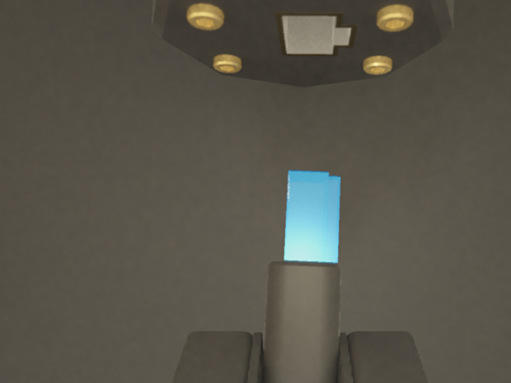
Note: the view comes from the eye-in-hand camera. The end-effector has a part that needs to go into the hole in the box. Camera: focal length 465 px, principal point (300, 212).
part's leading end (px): (307, 176)
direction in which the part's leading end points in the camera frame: [0.04, -0.99, 0.11]
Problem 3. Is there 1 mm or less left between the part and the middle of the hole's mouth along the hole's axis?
no
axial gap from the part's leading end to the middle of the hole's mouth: 18.3 mm
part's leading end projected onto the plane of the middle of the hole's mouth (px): (309, 75)
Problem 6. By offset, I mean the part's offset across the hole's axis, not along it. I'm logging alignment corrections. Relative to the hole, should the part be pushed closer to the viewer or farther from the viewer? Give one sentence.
It should be pushed closer to the viewer.
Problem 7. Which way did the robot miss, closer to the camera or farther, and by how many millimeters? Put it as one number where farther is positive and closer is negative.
+15.8 mm
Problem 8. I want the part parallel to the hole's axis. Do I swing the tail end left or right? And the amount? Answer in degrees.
1° right
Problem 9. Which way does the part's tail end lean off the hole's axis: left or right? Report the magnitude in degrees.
1° left
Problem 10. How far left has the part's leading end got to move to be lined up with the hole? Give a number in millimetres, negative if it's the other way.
0.2
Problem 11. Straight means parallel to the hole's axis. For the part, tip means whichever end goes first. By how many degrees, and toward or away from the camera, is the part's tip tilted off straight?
3 degrees, away from the camera.
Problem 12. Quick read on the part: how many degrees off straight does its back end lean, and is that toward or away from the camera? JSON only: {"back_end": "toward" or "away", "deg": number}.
{"back_end": "toward", "deg": 3}
